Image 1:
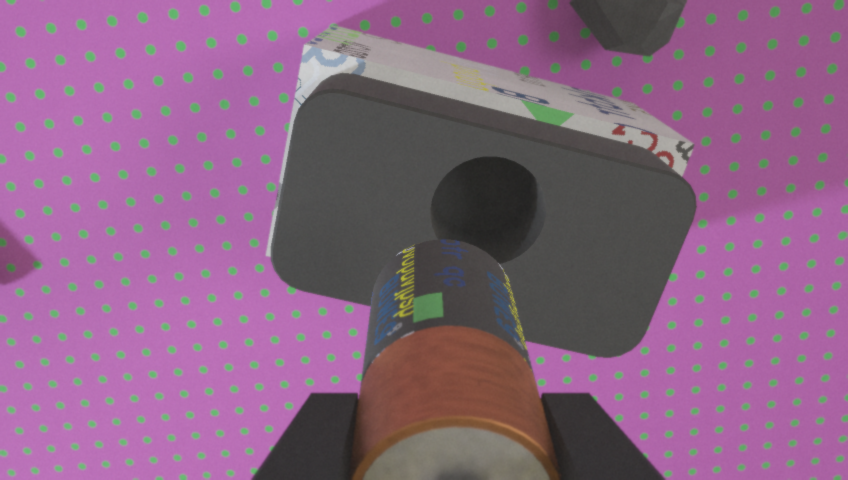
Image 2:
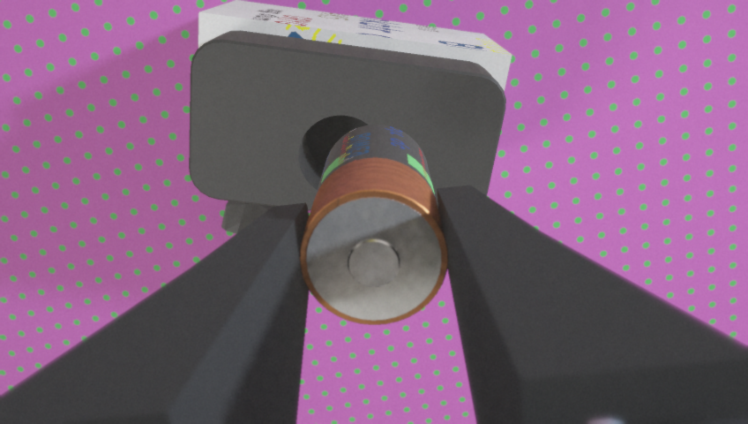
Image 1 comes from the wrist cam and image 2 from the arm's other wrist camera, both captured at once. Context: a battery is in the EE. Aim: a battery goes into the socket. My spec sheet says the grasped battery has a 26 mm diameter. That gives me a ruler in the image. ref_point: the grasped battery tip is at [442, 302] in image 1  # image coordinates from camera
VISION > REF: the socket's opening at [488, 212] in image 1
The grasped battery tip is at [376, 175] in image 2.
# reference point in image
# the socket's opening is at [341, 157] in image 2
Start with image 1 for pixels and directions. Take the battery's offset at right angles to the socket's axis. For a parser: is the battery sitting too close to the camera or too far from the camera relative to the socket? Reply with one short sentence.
It is too far from the camera.

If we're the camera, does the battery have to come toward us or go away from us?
toward us

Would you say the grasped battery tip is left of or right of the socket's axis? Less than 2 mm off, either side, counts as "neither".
Left

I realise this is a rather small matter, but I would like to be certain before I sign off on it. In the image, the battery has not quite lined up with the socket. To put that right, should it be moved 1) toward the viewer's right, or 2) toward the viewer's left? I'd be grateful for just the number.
1

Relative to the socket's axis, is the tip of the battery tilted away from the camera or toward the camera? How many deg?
Toward, 2 degrees

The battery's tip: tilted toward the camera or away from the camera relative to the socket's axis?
Toward
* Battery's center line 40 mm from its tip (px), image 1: [451, 449]
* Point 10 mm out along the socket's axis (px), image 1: [492, 228]
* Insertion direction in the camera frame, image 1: [0.00, -0.37, 0.93]
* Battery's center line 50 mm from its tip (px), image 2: [373, 261]
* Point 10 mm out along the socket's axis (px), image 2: [339, 168]
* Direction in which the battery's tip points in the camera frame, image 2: [0.01, -0.35, 0.94]
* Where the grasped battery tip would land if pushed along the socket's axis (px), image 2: [376, 137]
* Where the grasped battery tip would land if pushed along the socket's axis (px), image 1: [438, 234]

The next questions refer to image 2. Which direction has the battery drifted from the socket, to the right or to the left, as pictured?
It has drifted to the right.
